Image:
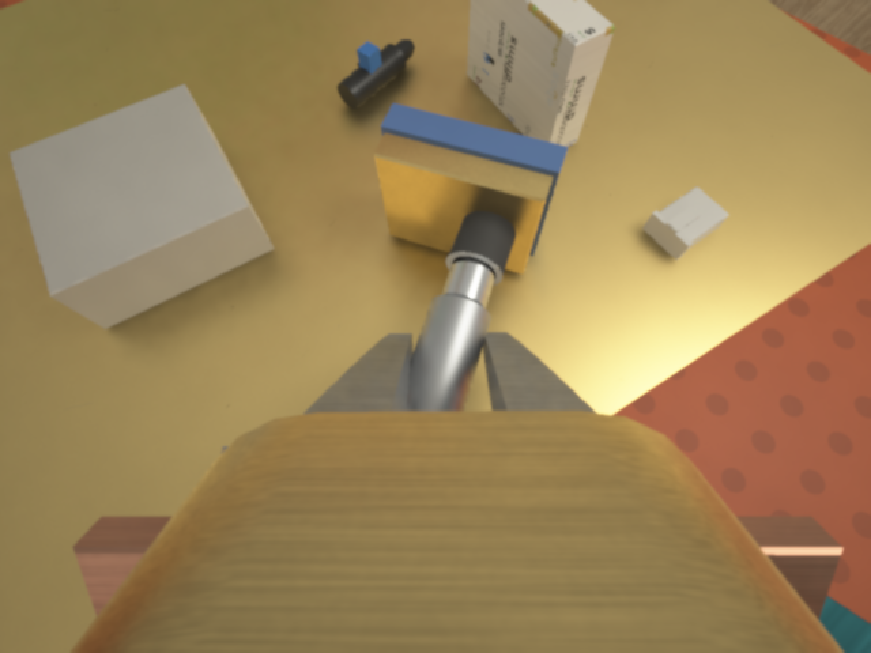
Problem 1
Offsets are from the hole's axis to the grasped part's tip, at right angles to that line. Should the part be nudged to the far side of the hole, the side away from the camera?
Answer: Yes

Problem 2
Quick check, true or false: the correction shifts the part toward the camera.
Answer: False

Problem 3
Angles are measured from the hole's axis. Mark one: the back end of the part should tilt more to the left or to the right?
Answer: left

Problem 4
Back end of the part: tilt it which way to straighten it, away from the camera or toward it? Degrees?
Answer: Toward the camera, 2°
